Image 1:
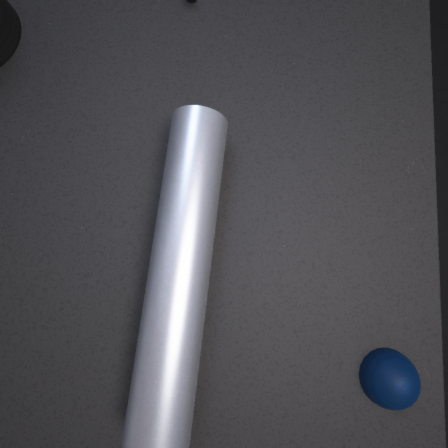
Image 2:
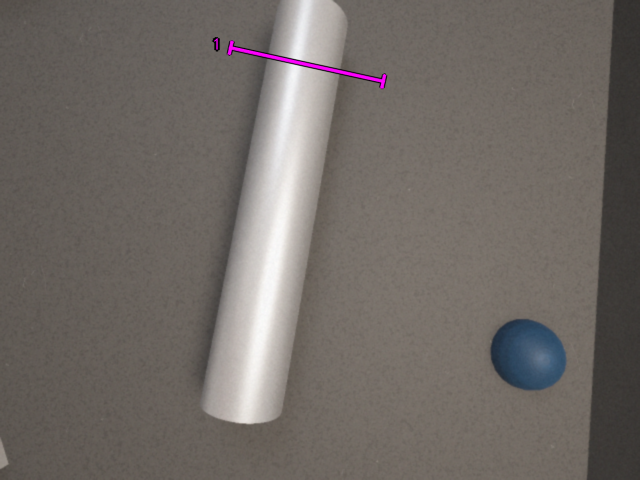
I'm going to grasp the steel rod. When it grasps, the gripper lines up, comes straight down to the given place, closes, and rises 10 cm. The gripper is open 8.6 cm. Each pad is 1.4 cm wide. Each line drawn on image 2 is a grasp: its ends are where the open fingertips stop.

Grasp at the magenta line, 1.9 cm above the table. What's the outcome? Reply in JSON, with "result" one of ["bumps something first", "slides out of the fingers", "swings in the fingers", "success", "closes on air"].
{"result": "swings in the fingers"}
